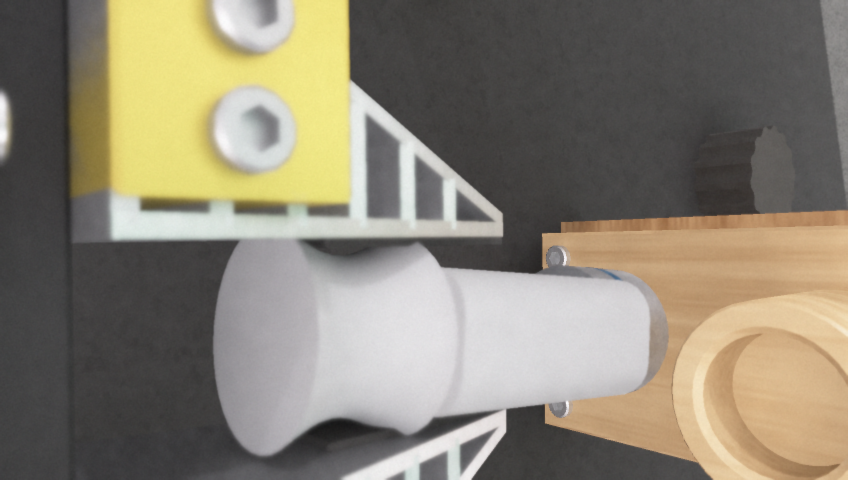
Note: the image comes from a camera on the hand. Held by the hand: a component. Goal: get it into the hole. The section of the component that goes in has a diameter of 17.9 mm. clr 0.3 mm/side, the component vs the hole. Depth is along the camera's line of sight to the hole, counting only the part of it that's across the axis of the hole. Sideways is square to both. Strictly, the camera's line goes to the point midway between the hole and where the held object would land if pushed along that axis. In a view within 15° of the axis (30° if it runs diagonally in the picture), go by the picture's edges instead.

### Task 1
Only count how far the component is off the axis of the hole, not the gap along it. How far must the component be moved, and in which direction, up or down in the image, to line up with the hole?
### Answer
14.8 mm down

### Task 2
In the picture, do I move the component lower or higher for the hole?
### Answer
Move it lower in the picture.

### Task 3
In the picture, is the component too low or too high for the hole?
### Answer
It's too high in the picture.

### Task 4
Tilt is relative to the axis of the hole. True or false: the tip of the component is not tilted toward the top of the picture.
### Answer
True

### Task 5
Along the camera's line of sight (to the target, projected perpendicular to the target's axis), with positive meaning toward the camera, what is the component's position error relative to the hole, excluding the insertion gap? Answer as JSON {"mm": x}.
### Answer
{"mm": -15.7}
